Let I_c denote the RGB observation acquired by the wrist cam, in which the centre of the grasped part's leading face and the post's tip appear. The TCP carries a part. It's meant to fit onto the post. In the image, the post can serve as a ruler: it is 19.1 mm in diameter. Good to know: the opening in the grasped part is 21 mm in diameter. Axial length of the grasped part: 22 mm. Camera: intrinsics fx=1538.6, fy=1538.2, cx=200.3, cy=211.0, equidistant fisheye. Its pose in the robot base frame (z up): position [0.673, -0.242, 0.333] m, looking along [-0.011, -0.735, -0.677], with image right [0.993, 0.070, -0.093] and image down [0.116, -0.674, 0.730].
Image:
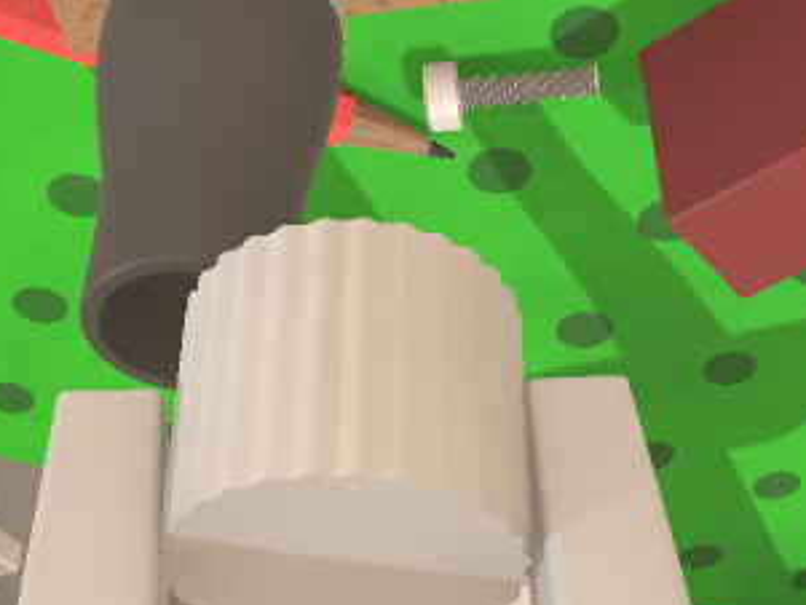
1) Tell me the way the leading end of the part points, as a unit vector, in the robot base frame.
[-0.01, 0.02, -1.00]

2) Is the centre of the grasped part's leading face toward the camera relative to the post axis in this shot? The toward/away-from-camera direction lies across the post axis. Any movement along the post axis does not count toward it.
Yes

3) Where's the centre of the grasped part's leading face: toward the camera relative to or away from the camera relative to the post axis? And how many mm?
Toward, 10.3 mm

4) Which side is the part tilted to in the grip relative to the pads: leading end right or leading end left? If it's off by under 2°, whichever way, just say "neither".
Right

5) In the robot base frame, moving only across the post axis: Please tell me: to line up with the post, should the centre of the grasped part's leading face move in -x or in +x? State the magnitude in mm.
-x, 13.5 mm

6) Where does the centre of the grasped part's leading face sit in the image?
(352, 329)

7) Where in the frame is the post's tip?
(185, 330)

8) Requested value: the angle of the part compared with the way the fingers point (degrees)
4°

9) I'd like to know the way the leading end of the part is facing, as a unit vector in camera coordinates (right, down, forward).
[0.09, -0.74, 0.66]

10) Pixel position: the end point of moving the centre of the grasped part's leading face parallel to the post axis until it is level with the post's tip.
(355, 267)
